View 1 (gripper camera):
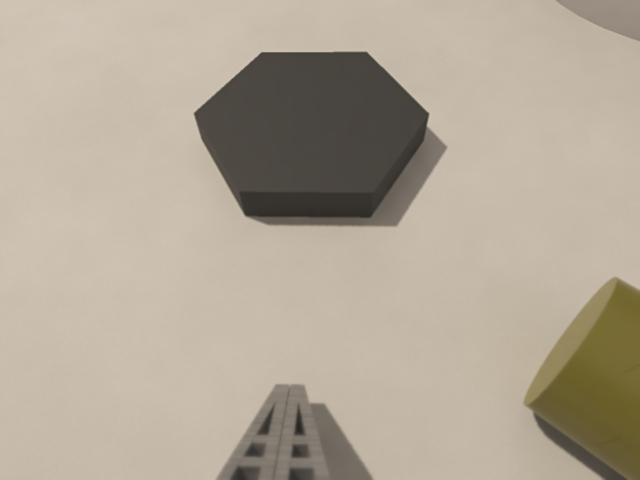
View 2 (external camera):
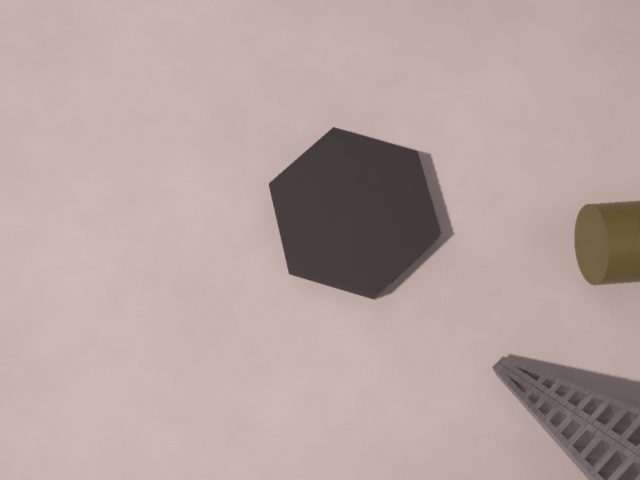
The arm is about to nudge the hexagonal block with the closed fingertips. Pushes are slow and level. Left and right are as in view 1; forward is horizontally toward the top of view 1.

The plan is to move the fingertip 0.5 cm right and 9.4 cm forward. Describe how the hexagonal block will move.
It slides along with almost no turn.

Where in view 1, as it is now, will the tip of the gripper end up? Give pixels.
(313, 121)

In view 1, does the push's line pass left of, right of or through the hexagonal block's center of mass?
Through it

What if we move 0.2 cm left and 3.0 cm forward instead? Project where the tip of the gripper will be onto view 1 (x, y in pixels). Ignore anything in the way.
(287, 283)

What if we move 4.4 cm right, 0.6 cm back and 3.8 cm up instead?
(547, 364)

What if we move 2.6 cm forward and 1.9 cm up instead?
(288, 259)
